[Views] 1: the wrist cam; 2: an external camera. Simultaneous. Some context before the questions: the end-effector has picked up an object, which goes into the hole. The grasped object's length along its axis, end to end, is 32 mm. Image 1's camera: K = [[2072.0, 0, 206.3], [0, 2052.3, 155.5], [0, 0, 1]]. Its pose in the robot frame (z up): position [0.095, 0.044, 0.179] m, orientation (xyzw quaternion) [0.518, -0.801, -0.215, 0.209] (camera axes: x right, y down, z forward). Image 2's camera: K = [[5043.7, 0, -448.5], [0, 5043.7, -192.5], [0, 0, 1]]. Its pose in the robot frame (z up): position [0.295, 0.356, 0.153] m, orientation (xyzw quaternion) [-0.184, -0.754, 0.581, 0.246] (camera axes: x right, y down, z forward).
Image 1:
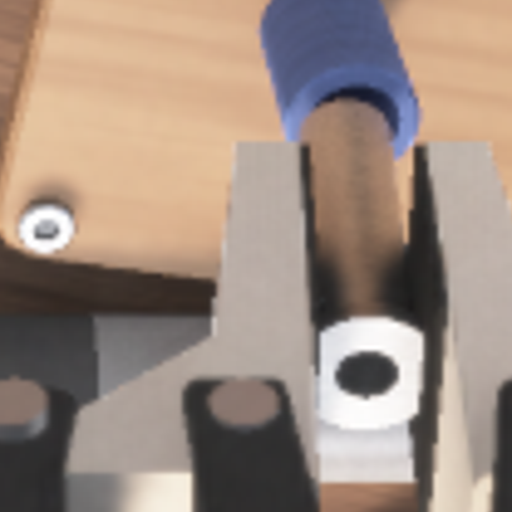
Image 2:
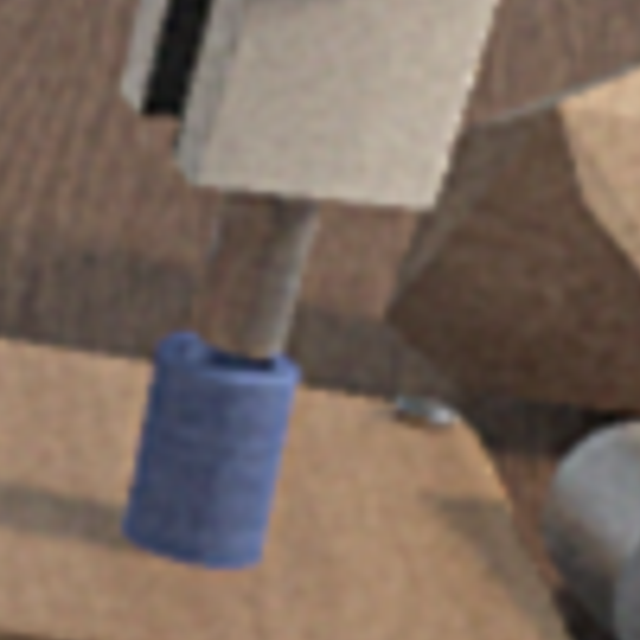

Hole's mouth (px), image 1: (353,124)
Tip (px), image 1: (344,138)
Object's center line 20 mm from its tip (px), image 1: (357,275)
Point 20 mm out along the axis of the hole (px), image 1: (394,256)
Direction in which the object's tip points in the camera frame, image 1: [0.00, -0.57, 0.82]
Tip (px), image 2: (236,335)
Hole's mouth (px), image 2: (227,355)
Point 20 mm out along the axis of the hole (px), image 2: (270,138)
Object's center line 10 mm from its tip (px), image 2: (263,232)
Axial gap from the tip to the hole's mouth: 2.3 mm
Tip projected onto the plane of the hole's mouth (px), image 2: (231,360)
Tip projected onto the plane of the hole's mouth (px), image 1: (340,125)
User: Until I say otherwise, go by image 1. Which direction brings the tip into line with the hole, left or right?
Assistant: Right
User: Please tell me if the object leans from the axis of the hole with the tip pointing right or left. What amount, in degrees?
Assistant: 6 degrees right
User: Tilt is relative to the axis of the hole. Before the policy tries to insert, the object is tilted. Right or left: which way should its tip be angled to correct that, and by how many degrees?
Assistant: Left, 6 degrees
